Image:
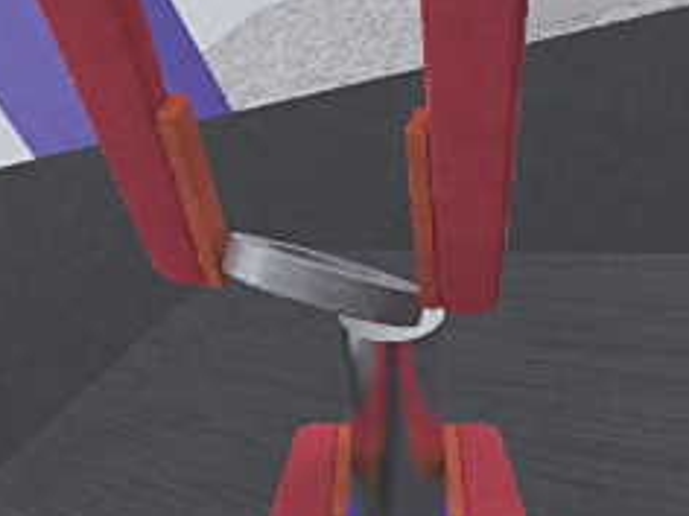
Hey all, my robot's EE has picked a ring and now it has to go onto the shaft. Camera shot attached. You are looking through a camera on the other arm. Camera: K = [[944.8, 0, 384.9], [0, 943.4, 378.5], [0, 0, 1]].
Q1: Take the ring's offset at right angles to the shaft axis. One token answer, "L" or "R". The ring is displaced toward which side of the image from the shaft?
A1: L

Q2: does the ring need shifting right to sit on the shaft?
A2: yes

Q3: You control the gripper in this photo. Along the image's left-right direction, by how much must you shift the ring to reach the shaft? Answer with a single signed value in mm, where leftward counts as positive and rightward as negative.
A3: -8.4 mm

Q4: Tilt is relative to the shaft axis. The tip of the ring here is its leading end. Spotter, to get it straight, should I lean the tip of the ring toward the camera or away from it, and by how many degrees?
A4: Away from the camera, 26°

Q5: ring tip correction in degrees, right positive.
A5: 20

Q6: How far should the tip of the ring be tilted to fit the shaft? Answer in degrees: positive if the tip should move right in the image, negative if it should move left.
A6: +20°

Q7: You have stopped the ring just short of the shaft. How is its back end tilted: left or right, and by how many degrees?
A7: Right, 20°

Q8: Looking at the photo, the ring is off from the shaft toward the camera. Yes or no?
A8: Yes
